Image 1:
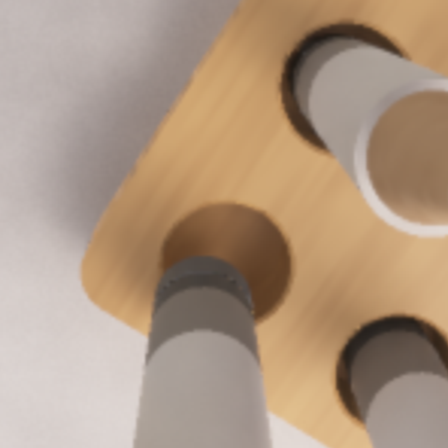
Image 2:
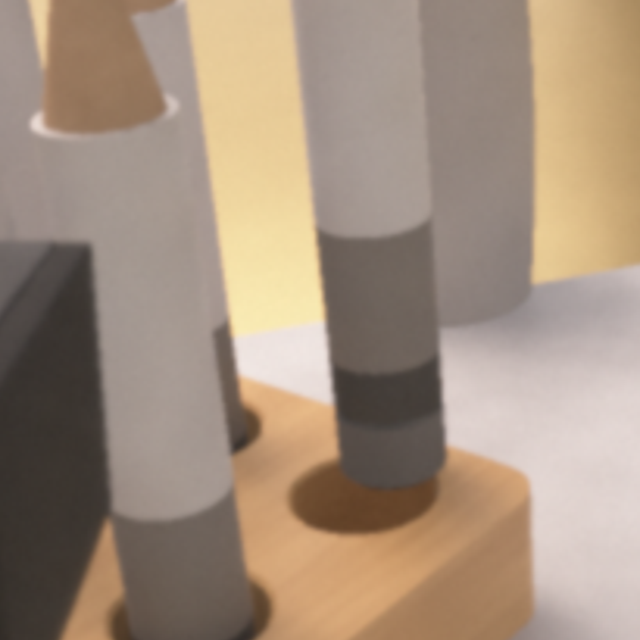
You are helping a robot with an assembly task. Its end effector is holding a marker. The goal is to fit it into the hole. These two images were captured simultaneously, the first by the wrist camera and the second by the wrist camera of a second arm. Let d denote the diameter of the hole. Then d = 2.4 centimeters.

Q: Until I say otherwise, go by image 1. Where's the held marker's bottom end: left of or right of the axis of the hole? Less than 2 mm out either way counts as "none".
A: left
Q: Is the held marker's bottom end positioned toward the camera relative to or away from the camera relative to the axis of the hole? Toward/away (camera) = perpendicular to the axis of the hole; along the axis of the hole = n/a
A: away
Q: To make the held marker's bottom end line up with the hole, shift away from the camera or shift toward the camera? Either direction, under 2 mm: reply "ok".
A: toward
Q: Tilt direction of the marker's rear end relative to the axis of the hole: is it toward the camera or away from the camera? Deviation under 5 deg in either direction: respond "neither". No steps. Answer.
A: neither
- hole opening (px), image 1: (226, 266)
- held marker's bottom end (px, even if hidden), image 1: (202, 301)
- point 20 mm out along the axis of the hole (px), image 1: (229, 297)
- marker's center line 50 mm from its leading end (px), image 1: (202, 403)
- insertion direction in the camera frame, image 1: [0.00, -0.40, 0.92]
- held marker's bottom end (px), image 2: (393, 464)
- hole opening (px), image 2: (363, 492)
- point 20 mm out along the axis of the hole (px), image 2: (352, 384)
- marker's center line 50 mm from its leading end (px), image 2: (369, 180)
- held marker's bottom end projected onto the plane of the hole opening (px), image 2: (394, 472)
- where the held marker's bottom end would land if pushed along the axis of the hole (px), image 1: (202, 299)
